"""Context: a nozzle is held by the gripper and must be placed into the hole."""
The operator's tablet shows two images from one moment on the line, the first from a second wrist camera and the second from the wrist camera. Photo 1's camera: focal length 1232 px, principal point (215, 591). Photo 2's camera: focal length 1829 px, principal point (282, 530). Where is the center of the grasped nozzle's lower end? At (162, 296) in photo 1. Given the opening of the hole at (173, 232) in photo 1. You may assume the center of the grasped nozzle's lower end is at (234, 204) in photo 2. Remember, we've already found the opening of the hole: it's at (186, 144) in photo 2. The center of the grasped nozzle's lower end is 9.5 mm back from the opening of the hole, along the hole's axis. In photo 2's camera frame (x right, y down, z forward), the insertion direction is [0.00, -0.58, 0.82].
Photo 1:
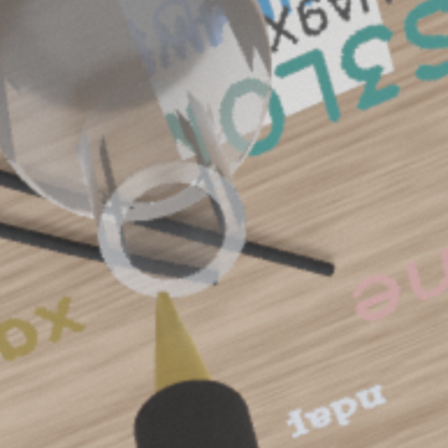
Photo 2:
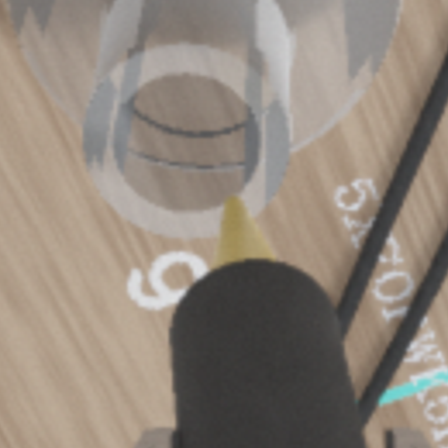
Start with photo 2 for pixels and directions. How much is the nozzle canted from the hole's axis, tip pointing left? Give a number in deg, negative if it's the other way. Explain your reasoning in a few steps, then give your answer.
Tip at (234, 204)
50 mm back along its center line: (270, 444)
If it were straight, that would be at (222, 442)
The difference has a component of 48.3 px right
At about 11.01 px/mm, that's 48.3 / 11.01 = 4.4 mm
Its back end leans asin(4.4 / 50) = 5° that way, so its tip points left
So: 5
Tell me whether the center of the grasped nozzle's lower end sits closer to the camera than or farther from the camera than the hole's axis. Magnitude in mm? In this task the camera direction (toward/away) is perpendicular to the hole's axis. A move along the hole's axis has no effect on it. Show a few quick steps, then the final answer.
Photo 2: tip at (234, 204), hole at (186, 144)
Photo 1: tip at (162, 296), hole at (173, 232)
Let g be the gap along the axis, d the offset away from photo 2's camera, and s the offset to the right in photo 2
s ≈ 6.0 mm
In photo 2 it looks 5.9 mm out along the axis: 0.4 g + 0.92 d - 0.03 s = 5.9
In photo 1 it looks 8.8 mm out along the axis: 0.51 g - 0.32 d + 0.8 s = 8.8
Solving: g = 9.4 mm, d = 2.5 mm
So: farther, 2.5 mm
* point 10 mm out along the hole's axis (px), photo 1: (183, 265)
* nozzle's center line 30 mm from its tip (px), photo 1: (191, 425)
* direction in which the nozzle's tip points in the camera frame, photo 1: [-0.17, -0.77, 0.62]
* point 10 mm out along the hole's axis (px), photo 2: (182, 180)
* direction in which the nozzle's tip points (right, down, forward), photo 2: [-0.09, -0.58, 0.81]
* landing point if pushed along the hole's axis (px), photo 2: (236, 168)
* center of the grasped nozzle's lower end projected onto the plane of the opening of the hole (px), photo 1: (154, 265)
